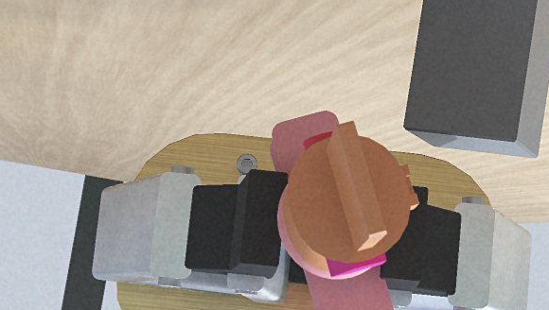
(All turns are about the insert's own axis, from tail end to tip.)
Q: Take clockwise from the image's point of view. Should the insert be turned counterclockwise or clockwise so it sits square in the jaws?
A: Clockwise
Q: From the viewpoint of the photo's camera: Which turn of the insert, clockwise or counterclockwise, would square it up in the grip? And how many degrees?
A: Clockwise, 21.5°
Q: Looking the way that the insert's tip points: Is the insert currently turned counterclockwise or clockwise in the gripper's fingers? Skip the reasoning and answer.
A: Clockwise
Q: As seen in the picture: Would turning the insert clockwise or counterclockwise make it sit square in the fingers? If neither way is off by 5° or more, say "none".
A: Clockwise
